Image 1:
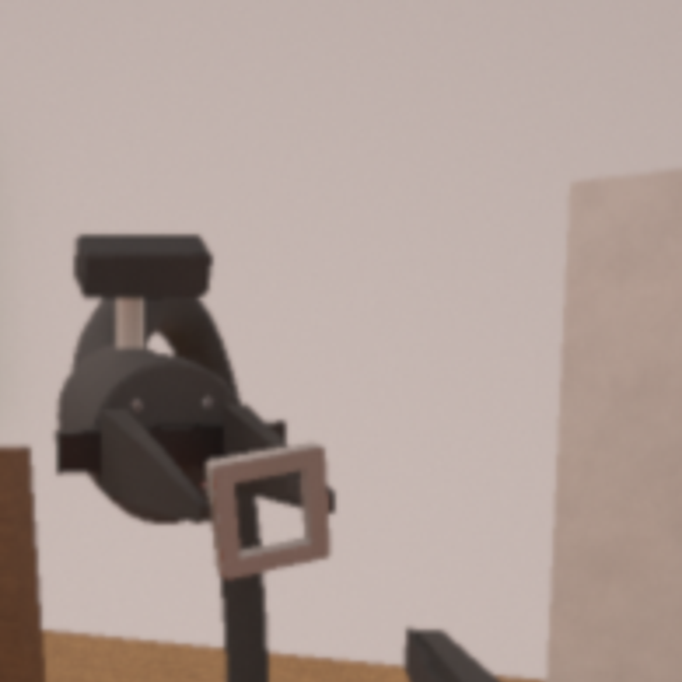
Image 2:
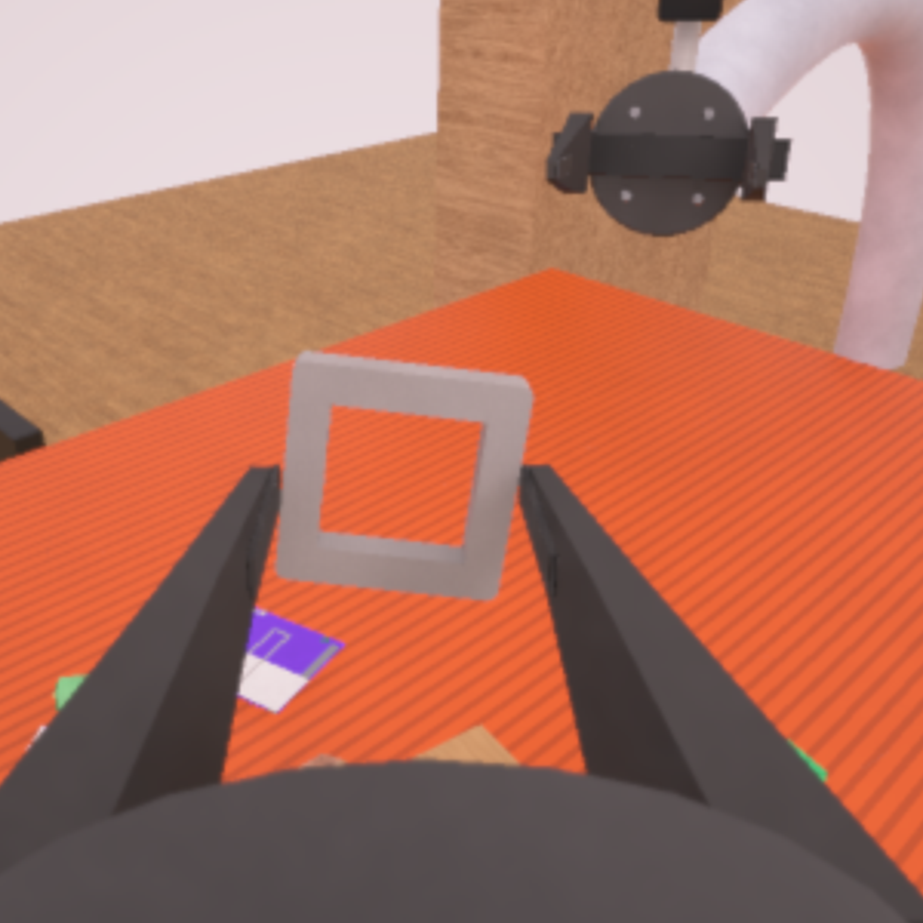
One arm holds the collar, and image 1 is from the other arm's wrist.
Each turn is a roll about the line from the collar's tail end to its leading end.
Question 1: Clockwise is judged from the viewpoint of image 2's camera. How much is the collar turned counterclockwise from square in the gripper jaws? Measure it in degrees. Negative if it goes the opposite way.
-7
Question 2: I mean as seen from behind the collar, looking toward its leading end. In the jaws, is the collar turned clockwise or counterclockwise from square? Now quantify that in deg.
7 degrees clockwise
